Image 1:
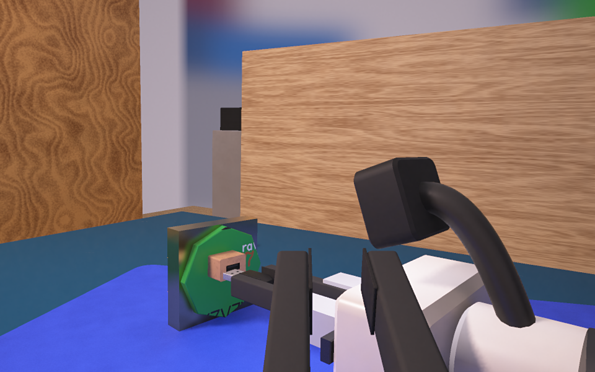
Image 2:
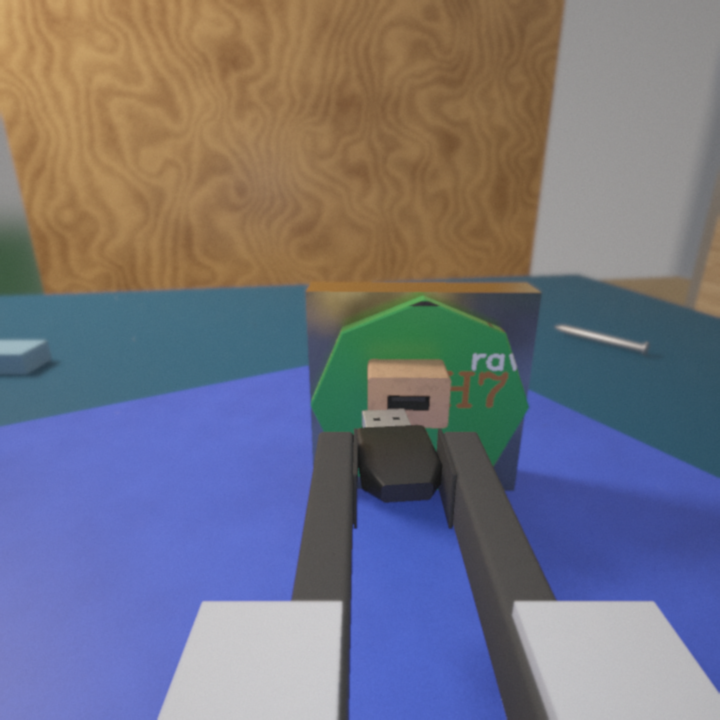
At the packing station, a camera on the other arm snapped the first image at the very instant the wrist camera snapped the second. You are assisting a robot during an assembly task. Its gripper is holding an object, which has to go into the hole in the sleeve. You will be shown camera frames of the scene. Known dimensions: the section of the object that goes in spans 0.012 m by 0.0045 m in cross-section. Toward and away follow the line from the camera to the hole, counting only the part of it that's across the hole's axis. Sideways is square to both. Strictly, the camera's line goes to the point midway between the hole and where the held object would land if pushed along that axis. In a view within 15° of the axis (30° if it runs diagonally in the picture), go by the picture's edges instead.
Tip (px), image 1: (229, 274)
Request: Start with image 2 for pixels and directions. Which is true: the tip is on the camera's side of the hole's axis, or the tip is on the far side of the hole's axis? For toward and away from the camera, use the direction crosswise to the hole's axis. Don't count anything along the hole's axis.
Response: Far side
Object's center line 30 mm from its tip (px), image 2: (402, 478)
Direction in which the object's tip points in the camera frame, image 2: [-0.10, -0.35, 0.93]
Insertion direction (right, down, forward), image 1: [-0.75, -0.10, 0.66]
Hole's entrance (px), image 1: (233, 267)
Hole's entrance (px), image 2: (408, 403)
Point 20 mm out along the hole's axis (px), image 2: (414, 438)
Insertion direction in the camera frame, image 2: [0.02, -0.36, 0.93]
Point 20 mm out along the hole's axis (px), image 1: (251, 274)
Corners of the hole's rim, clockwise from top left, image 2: (387, 395), (430, 395), (429, 410), (386, 410)
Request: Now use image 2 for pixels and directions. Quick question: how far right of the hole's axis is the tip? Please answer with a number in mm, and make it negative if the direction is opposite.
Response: -8
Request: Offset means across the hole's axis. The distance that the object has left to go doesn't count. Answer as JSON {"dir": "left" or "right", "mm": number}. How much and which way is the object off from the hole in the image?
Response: {"dir": "left", "mm": 8}
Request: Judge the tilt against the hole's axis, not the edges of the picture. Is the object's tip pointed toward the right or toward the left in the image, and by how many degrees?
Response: Toward the left, 7°
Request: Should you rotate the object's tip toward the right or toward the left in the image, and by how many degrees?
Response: Toward the right, 7°
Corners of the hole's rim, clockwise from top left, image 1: (226, 265), (239, 262), (239, 269), (226, 272)
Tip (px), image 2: (383, 416)
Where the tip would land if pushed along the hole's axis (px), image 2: (382, 409)
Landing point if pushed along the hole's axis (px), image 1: (225, 272)
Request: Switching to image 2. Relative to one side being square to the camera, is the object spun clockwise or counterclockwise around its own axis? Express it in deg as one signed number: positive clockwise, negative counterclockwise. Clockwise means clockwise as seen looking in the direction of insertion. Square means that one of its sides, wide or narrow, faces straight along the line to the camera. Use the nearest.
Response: 16
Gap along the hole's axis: 5 mm
